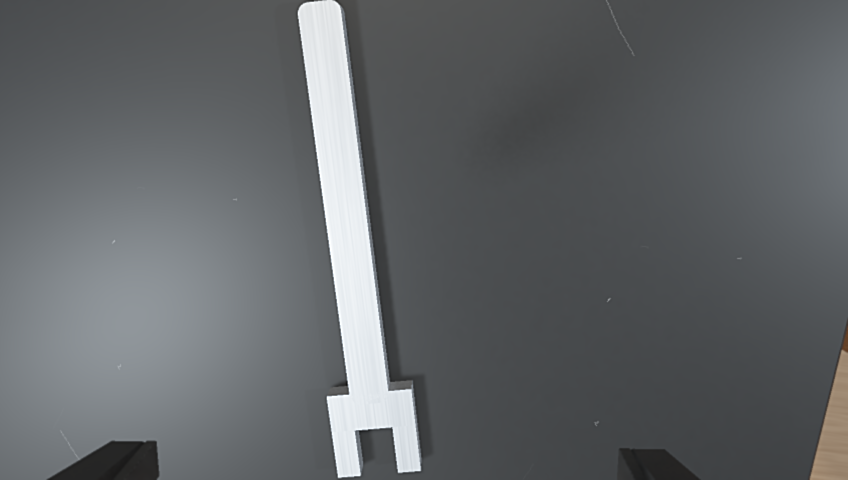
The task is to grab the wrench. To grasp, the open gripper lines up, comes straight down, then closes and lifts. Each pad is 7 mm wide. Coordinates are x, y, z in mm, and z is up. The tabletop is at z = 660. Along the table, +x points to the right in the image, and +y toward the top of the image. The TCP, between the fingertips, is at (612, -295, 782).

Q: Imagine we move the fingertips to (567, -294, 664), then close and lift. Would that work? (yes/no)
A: yes
